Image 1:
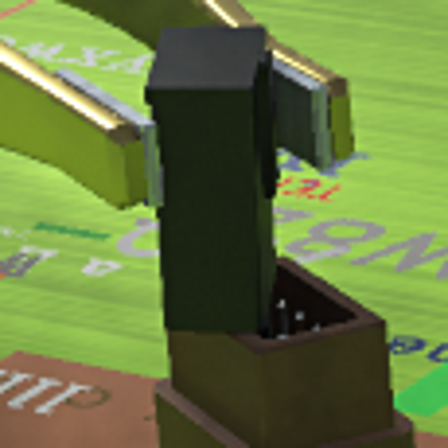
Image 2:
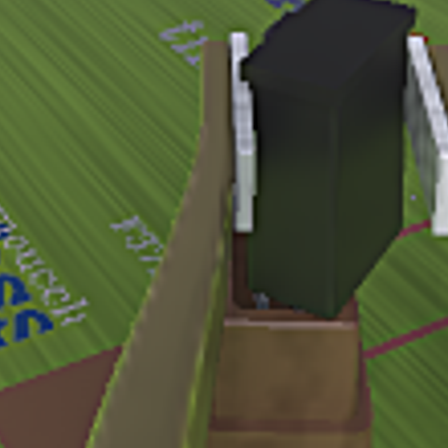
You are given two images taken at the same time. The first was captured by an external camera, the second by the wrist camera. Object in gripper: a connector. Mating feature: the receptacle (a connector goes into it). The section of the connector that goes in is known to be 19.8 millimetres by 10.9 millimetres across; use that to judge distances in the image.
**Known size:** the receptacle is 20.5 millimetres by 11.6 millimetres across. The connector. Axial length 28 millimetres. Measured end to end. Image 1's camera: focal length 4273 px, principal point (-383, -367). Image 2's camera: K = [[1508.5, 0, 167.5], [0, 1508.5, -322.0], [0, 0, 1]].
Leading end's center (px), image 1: (221, 299)
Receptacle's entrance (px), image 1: (271, 301)
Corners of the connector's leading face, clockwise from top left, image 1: (179, 267), (277, 266), (264, 333), (162, 333)
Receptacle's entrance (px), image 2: (280, 251)
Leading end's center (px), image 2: (326, 258)
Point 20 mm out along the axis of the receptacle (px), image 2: (286, 96)
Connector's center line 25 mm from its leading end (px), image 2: (330, 59)
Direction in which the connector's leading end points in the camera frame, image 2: [0.01, 0.97, 0.24]
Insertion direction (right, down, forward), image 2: [-0.01, 0.97, 0.26]
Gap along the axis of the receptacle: 1 mm
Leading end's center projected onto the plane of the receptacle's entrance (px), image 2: (326, 263)
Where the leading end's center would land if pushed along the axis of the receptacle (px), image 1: (221, 305)

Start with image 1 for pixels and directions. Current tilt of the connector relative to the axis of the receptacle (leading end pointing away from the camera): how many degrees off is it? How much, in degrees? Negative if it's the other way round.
0

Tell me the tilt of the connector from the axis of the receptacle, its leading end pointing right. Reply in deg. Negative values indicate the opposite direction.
-2

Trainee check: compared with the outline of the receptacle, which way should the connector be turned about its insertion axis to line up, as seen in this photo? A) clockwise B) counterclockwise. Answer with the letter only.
B

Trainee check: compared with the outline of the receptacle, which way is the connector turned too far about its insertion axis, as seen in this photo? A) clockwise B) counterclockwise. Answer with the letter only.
A

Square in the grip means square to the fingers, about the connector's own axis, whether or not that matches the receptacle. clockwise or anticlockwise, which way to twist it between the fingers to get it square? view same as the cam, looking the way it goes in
anticlockwise

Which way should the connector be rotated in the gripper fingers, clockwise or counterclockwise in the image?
Counterclockwise
